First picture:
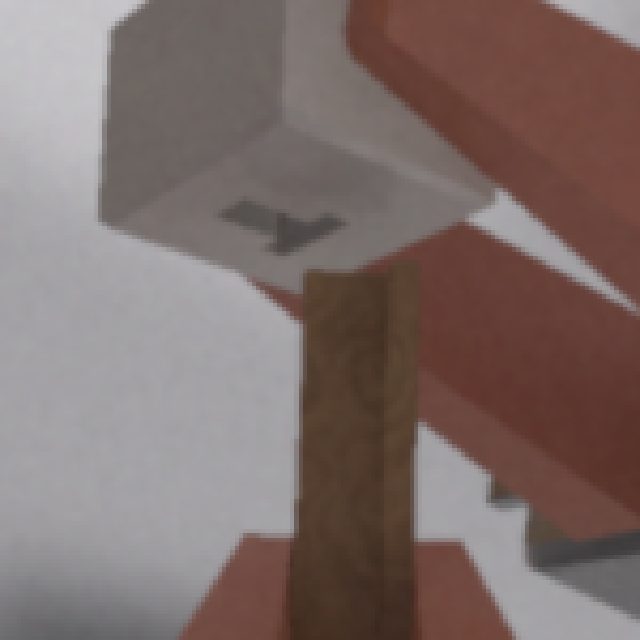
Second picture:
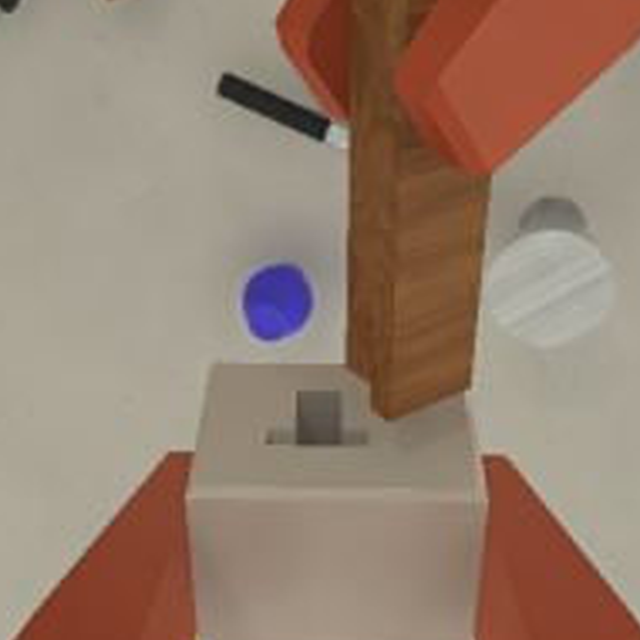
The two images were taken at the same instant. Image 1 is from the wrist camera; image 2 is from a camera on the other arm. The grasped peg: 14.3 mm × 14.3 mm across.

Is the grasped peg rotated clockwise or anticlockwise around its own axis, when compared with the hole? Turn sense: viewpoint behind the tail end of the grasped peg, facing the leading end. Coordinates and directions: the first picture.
anticlockwise
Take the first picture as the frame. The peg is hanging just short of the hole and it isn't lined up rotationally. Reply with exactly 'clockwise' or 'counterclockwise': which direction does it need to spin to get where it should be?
clockwise
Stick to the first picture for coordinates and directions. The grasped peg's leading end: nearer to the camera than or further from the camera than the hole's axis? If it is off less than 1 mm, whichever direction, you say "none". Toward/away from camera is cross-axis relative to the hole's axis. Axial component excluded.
nearer
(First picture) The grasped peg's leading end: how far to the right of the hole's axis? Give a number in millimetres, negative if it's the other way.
11
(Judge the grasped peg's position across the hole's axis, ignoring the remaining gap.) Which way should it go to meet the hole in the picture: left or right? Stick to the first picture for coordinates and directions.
Left
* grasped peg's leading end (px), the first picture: [359, 280]
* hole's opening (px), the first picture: [273, 224]
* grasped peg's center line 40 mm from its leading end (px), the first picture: [350, 586]
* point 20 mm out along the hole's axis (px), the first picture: [267, 368]
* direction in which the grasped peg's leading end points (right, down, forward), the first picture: [0.03, -0.98, 0.18]
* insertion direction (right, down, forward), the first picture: [0.03, -0.98, 0.18]
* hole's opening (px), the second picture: [318, 417]
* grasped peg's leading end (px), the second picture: [396, 385]
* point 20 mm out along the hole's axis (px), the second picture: [318, 293]
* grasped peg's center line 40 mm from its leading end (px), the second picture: [411, 87]
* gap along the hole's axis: 9 mm
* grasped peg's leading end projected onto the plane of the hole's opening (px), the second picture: [393, 441]
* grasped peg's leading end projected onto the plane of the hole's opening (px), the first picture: [361, 212]
